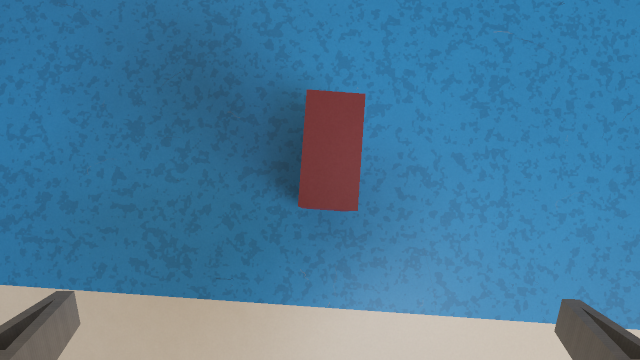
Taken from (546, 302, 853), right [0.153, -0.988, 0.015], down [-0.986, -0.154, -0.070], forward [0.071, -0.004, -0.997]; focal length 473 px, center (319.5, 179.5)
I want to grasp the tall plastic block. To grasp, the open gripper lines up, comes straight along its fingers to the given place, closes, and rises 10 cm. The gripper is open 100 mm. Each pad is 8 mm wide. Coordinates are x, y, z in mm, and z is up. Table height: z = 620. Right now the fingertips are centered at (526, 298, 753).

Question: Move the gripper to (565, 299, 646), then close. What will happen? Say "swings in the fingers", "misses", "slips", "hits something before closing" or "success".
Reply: success

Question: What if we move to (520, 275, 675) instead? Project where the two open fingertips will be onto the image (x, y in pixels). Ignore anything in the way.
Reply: (240, 290) and (509, 294)

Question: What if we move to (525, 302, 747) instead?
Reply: (73, 300) and (525, 307)

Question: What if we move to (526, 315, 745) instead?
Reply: (18, 288) and (462, 295)

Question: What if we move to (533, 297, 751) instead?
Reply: (93, 272) and (558, 279)
